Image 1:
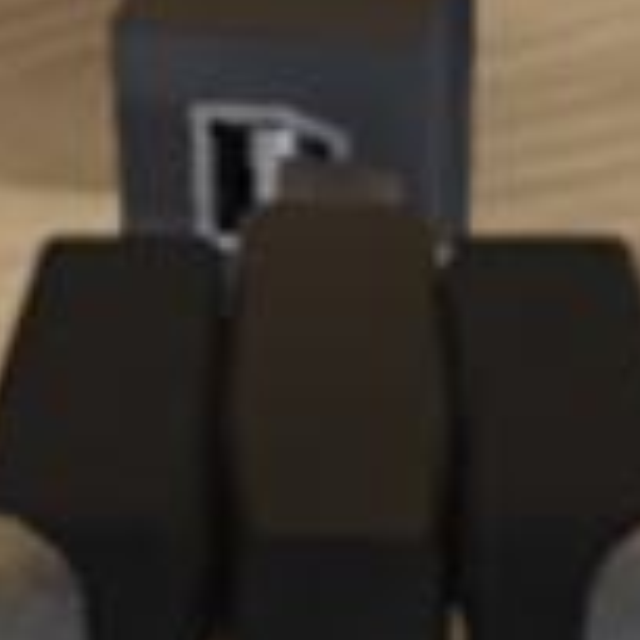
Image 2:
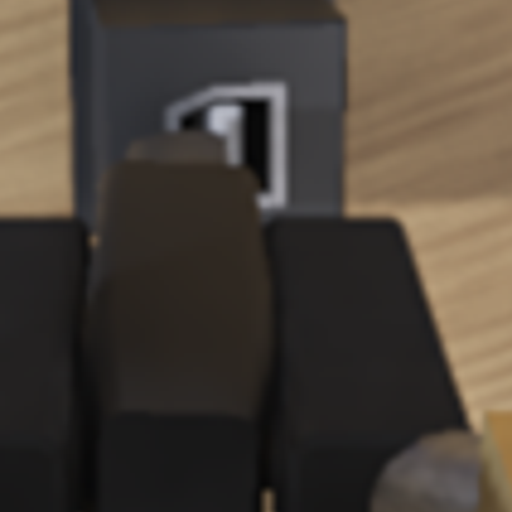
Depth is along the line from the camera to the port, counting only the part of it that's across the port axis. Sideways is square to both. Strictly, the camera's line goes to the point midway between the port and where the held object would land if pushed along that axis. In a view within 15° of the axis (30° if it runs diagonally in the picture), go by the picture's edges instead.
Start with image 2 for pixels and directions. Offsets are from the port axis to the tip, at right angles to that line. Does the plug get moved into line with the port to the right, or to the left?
right
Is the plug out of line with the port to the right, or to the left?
left
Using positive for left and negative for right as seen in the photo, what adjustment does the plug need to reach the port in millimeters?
-4.5 mm
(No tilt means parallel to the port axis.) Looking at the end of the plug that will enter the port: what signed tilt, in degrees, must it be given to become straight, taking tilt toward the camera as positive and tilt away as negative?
-2°
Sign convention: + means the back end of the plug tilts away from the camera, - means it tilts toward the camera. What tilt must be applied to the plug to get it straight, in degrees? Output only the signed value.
-2
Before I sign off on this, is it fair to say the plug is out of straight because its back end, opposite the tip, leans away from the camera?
Yes
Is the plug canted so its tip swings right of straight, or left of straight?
Right
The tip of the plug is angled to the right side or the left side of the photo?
It is angled to the right side.
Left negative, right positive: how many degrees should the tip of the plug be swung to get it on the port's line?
-8°
